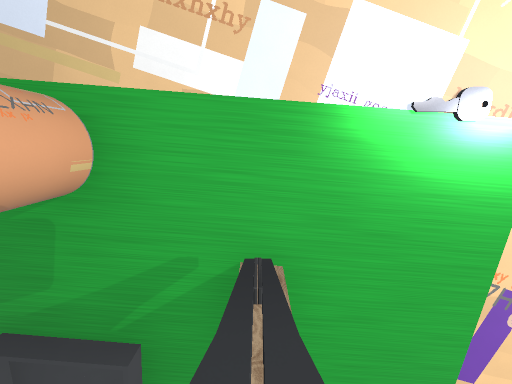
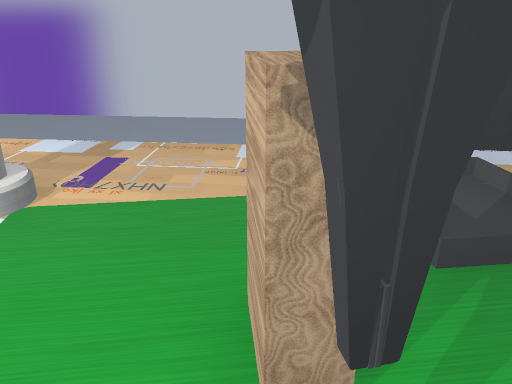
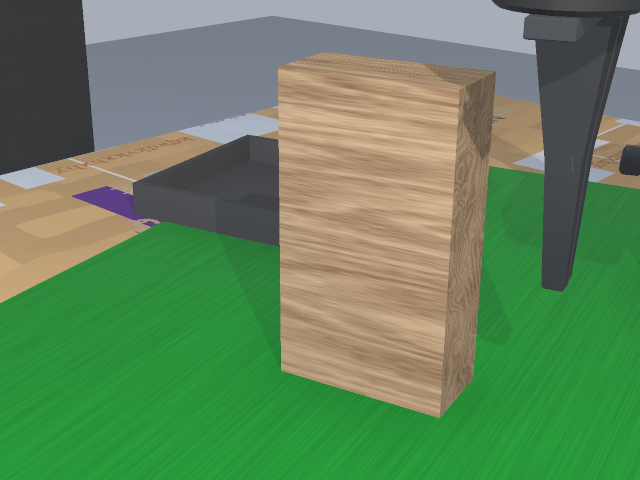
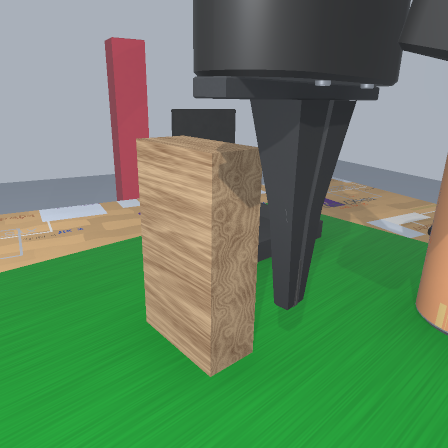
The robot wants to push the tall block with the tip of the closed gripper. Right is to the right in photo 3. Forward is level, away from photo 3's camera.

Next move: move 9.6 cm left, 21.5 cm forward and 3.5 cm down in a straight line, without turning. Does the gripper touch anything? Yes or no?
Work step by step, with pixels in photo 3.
Path of the gripper's tip: [556, 284] to [291, 181]
Height above the table: 5.1 cm to 1.6 cm
After 2.8 cm, a finger hits the tall block at [495, 71].
Answer: Yes
